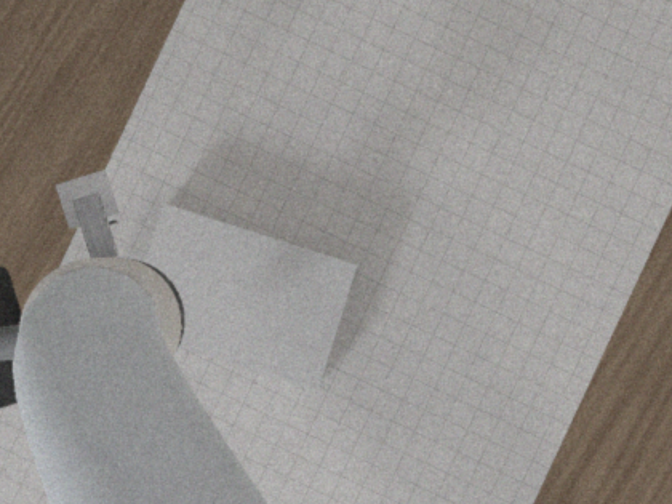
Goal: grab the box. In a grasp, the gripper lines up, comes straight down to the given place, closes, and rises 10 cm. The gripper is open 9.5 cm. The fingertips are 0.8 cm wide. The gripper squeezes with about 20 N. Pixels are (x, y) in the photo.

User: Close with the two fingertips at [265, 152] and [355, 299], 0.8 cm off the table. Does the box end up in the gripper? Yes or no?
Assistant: No
